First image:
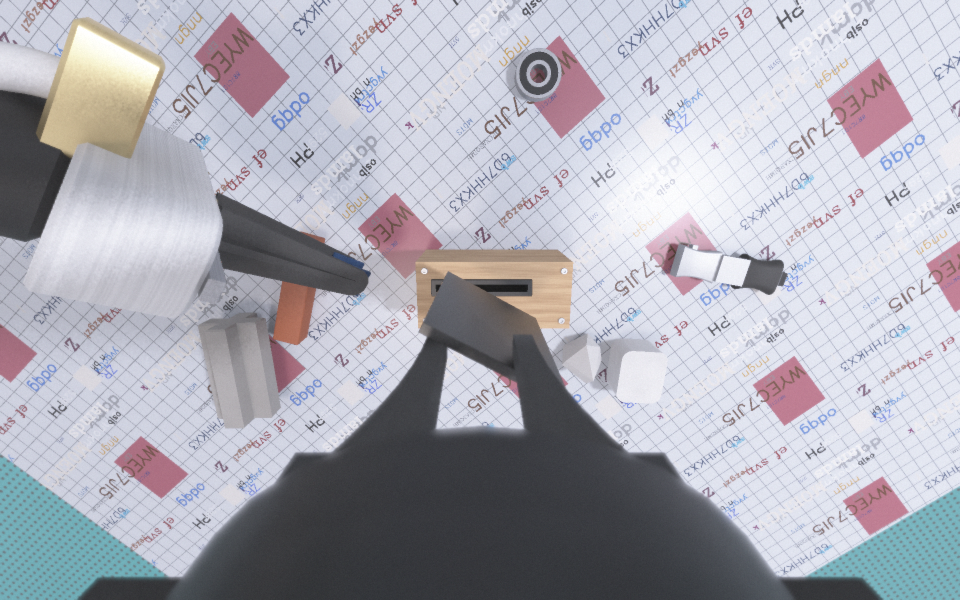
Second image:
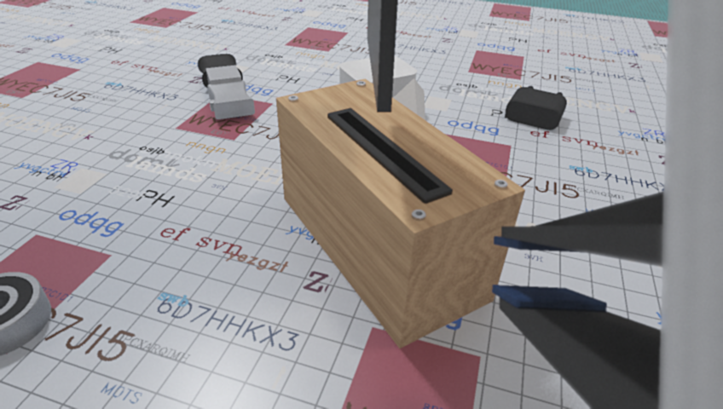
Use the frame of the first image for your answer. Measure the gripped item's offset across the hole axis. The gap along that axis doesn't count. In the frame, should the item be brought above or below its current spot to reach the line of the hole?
Below

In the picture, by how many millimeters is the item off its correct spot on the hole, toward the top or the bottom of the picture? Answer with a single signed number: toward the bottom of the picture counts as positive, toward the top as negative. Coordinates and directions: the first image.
-1 mm

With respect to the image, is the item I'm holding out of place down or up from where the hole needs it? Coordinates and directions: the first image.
up

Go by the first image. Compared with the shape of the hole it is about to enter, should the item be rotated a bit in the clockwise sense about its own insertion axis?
No

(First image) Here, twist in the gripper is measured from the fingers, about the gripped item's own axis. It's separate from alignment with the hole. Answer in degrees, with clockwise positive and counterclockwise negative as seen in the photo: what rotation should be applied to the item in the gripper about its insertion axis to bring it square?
-29°

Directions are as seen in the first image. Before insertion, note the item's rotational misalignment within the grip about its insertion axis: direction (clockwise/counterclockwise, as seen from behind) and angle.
Clockwise, 29°

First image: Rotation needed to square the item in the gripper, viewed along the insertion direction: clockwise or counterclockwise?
Counterclockwise

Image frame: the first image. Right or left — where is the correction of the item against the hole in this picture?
Left

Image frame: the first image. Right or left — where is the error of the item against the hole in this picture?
Right
